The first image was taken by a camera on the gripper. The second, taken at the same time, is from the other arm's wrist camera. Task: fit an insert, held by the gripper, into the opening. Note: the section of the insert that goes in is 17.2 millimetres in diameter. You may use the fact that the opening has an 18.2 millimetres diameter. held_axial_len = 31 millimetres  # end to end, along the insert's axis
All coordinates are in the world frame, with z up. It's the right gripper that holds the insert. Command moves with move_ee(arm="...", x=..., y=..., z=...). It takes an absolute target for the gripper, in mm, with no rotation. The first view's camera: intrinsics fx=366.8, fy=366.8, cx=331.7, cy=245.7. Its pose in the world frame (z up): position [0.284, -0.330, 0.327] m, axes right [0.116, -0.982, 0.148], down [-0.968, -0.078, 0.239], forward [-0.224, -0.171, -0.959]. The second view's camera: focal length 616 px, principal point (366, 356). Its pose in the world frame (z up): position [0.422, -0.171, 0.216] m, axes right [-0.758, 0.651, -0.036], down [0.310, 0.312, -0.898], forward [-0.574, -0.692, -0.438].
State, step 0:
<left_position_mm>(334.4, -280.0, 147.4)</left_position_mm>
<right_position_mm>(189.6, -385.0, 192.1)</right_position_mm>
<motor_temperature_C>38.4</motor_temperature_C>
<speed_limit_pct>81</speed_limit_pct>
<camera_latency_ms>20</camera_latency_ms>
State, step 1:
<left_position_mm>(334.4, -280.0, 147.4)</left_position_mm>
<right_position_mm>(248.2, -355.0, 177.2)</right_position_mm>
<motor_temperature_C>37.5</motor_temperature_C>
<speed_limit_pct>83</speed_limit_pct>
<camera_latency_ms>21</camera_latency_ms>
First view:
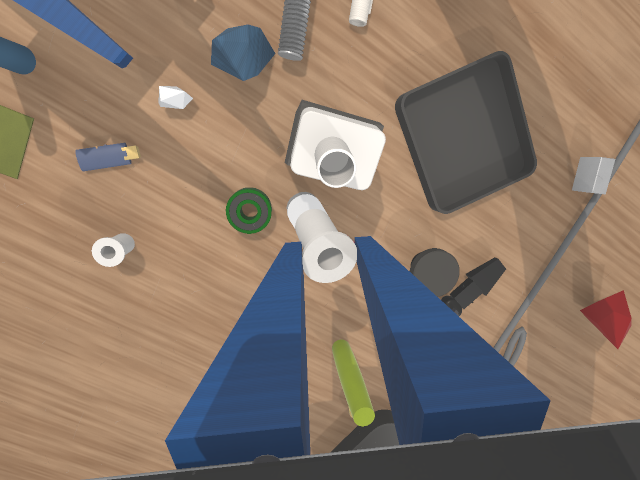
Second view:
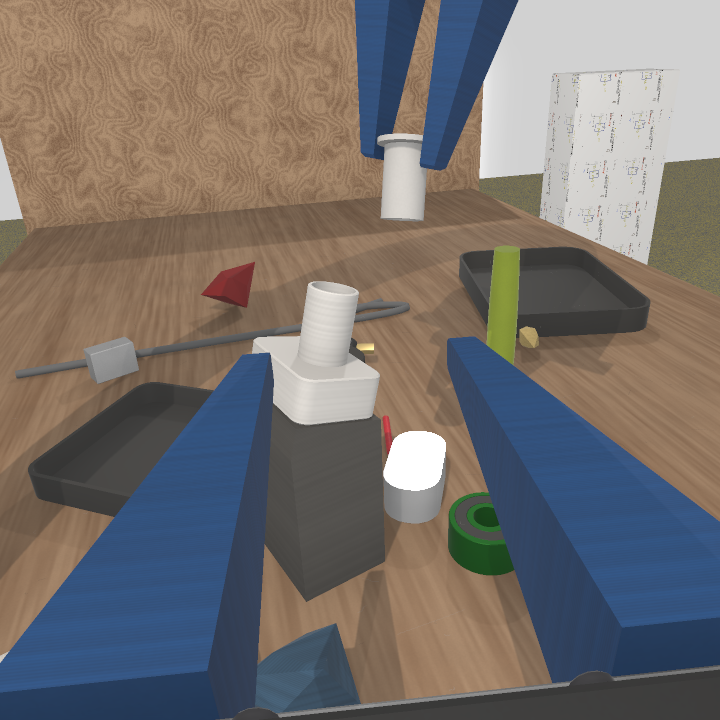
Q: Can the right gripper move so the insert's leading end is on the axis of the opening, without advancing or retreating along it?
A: move_ee(arm="right", x=267.3, y=-366.3, z=182.5)
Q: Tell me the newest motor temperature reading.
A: 37.5 C
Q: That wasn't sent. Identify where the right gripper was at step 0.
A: (189.6, -385.0, 192.1)
